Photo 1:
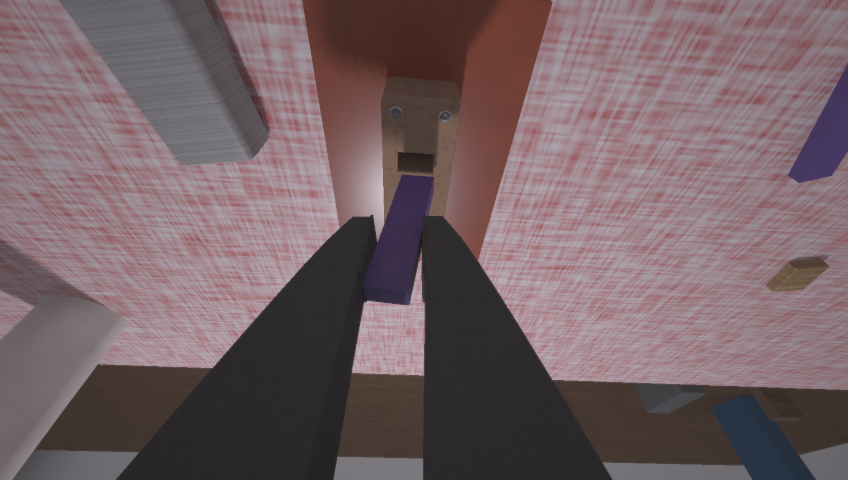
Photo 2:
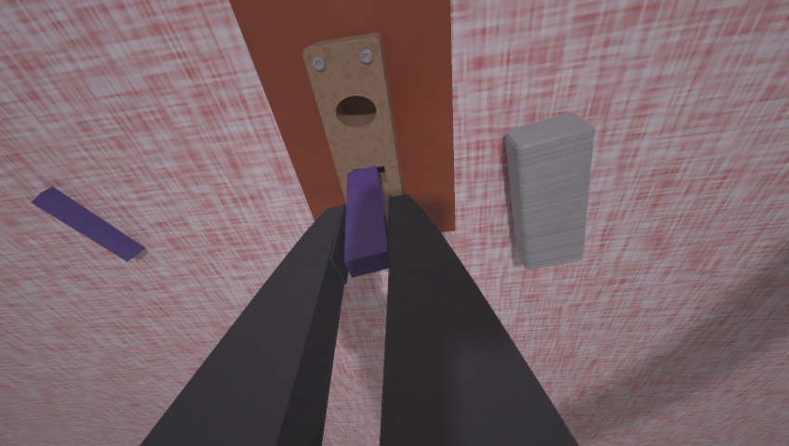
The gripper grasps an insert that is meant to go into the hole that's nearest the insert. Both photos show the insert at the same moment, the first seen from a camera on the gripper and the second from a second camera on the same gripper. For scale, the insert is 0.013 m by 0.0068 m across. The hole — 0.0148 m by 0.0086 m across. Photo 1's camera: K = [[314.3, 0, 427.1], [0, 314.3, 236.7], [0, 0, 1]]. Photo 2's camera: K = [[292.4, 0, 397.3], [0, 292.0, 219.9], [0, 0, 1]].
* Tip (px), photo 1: [418, 182]
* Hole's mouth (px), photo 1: [416, 163]
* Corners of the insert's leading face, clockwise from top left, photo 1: [401, 174], [433, 176], [433, 190], [402, 188]
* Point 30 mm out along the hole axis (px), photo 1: [413, 209]
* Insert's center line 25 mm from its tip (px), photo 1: [406, 223]
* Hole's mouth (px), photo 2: [370, 176]
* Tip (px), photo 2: [363, 175]
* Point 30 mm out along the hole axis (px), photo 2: [363, 214]
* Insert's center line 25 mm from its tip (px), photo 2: [365, 206]
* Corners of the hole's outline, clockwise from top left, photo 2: [352, 170], [384, 166], [387, 183], [356, 186]
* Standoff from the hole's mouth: 0.72 cm
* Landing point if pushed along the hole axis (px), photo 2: [365, 168]
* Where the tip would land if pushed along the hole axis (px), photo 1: [418, 172]
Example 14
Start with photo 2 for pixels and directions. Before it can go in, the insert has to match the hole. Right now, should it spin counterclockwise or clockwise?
clockwise
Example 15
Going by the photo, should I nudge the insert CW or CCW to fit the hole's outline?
Nudge it 5° CW.
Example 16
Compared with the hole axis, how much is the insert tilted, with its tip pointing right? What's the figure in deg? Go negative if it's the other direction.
-7
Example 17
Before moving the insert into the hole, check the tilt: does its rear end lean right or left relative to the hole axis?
Right
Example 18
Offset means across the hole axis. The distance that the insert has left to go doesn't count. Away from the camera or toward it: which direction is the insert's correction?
Away from the camera.
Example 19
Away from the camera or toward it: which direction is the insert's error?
Toward the camera.
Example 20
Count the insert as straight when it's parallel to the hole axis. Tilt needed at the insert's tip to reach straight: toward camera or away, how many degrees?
Toward, 3°
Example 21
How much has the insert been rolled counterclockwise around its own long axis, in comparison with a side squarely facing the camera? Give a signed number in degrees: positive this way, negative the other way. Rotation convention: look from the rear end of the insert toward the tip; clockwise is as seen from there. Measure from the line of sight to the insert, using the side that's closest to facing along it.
+13
